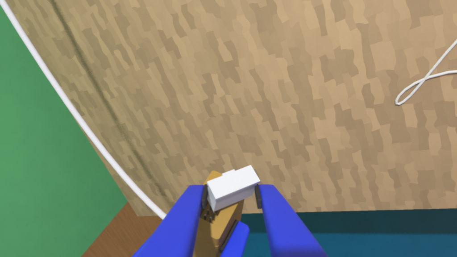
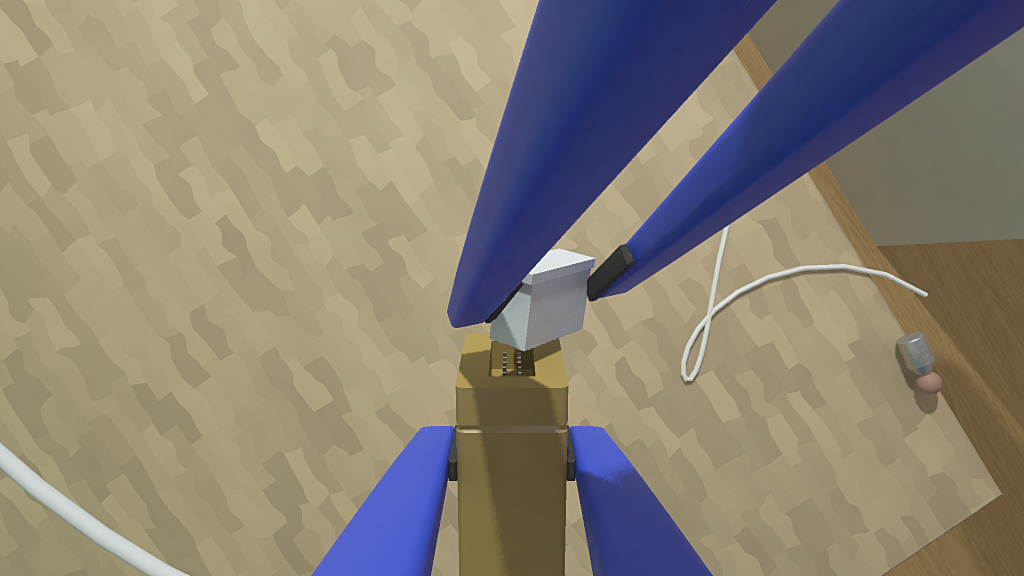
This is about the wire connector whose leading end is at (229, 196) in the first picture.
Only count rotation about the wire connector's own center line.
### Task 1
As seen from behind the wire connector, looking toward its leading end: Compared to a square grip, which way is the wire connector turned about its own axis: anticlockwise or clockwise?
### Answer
Anticlockwise
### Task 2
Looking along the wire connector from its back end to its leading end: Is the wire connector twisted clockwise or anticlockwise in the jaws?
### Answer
Anticlockwise
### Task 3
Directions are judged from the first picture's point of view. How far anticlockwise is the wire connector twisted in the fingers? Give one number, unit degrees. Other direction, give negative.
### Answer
26.7
